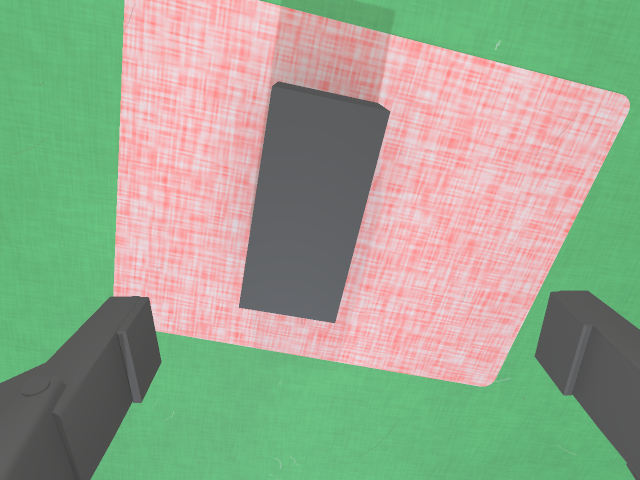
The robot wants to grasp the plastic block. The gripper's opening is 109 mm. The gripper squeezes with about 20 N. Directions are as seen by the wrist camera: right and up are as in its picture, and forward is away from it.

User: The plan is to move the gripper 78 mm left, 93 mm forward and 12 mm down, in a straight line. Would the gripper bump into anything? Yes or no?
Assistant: No

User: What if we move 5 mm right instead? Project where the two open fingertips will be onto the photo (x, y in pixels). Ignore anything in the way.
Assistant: (175, 330) and (560, 324)

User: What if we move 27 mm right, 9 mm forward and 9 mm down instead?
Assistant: (256, 352) and (613, 346)

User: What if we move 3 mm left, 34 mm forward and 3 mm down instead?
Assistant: (185, 317) and (484, 312)

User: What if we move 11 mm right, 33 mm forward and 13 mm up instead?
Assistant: (223, 274) and (524, 271)
